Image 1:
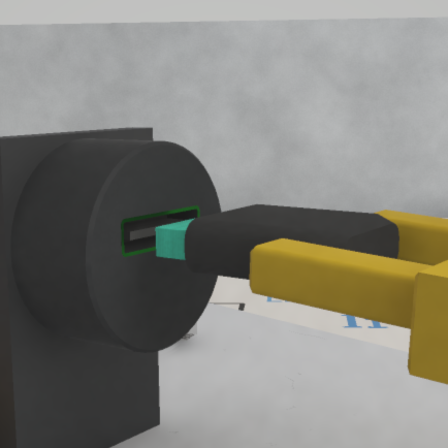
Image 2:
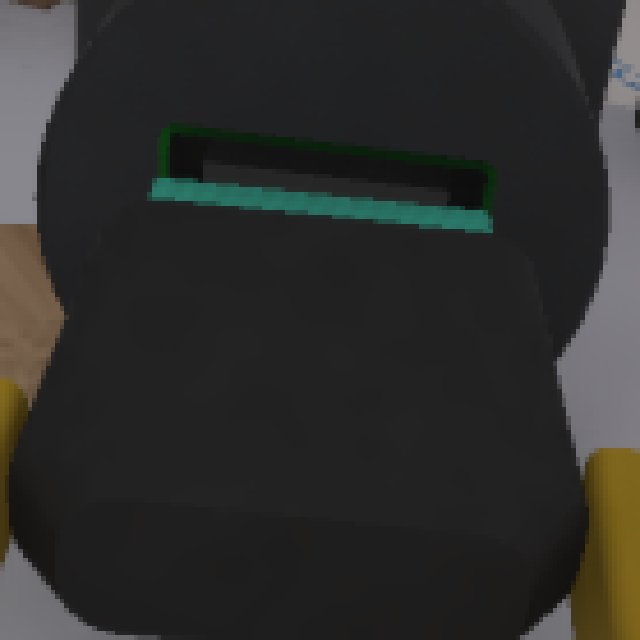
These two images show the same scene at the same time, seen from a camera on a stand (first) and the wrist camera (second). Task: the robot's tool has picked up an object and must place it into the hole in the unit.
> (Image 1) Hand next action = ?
It's lined up and straight, so push it straight in.
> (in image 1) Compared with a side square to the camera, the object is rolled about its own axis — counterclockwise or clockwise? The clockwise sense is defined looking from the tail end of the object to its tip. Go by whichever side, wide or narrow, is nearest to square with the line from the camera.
Counterclockwise
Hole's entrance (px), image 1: (162, 230)
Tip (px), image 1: (191, 232)
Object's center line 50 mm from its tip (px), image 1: (368, 251)
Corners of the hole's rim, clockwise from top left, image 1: (123, 222), (197, 208), (197, 236), (124, 253)
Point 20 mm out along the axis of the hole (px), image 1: (224, 236)
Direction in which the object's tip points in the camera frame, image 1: [-0.82, -0.10, 0.57]
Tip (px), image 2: (318, 231)
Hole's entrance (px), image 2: (324, 190)
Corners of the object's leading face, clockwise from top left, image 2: (155, 176), (488, 210), (475, 283), (152, 250)
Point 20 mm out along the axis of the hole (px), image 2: (313, 282)
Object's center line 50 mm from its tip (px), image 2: (293, 575)
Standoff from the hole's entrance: 9.8 mm
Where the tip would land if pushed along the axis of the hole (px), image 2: (323, 189)
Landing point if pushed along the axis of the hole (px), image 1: (162, 229)
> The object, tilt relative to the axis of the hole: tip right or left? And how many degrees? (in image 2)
Left, 1.3°
